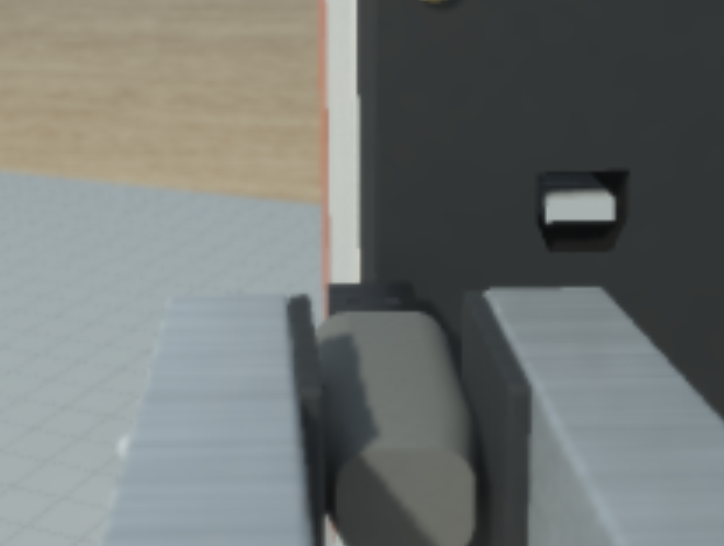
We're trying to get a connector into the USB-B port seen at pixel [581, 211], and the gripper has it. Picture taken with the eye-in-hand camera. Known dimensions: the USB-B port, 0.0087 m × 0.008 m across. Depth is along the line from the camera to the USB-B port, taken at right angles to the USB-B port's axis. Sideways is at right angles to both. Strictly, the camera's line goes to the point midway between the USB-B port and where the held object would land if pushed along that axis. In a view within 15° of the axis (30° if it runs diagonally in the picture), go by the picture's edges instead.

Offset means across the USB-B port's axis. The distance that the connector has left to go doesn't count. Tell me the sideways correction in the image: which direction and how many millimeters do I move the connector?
Right, 22.6 mm
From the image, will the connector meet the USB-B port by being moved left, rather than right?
No
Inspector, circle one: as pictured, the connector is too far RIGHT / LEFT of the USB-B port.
Left
